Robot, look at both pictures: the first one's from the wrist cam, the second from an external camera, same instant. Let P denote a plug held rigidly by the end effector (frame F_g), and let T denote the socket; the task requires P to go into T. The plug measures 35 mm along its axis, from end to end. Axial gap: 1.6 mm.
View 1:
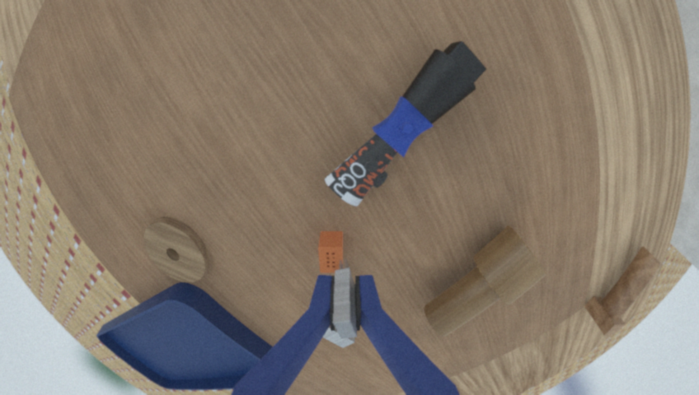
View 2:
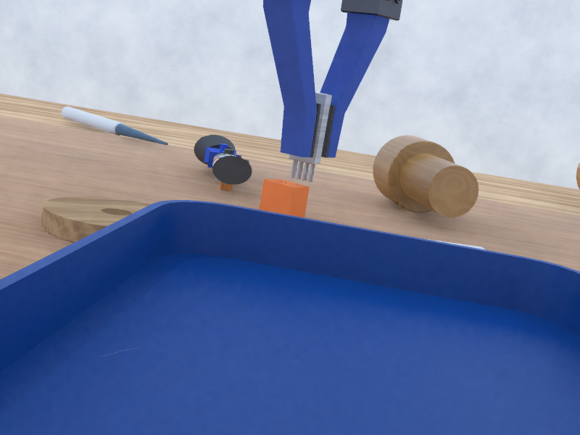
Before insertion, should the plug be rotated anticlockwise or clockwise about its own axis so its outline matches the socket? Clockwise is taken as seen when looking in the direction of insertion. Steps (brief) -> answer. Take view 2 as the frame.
Across its leading end, its midline runs from (291, 177) to (310, 182)
Matched to the socket, that would run from (293, 177) to (309, 182)
So it's rolled about 14° anticlockwise
Answer: Clockwise
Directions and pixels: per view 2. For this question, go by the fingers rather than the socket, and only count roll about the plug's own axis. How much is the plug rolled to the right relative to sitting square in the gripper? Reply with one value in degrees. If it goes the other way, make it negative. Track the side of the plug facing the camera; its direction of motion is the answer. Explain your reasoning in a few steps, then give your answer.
Across its leading end, its midline runs from (291, 177) to (310, 182)
Square in the fingers, that would run from (293, 177) to (309, 182)
So it's rolled about 14° to the right
Answer: 14
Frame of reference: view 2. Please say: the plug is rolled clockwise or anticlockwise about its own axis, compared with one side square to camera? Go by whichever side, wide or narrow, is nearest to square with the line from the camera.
Clockwise
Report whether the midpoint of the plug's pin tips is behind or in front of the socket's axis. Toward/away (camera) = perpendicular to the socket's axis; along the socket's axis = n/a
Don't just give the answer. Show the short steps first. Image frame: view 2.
View 2: leading end at (301, 180), socket at (286, 183)
View 1: leading end at (345, 266), socket at (330, 260)
Let g be the gap along the axis, d the offset away from view 2's camera, and s the offset to the right in view 2
s ≈ 5.6 mm
In view 2 it looks 2.1 mm out along the axis: 0.99 g + 0.14 d = 2.1
In view 1 it looks 6.8 mm across the axis (right is positive): 0.75 d + 0.66 s = 6.8
Solving: g = 1.5 mm, d = 4.1 mm
Answer: Behind
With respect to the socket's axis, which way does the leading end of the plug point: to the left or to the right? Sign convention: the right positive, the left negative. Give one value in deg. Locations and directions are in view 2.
-1
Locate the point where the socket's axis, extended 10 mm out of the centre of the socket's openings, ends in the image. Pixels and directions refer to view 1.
(329, 275)
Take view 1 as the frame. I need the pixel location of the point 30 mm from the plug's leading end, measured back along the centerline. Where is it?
(345, 319)
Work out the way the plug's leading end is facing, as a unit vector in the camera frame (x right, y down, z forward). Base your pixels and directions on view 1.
[0.00, -0.46, 0.89]
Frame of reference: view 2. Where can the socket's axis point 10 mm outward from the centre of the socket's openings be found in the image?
(290, 158)
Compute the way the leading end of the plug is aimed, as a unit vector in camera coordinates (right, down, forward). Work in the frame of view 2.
[-0.16, 0.97, 0.19]
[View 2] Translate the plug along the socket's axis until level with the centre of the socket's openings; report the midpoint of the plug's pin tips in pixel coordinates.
(300, 183)
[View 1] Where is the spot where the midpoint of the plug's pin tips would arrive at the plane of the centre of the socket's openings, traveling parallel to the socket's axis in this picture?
(345, 263)
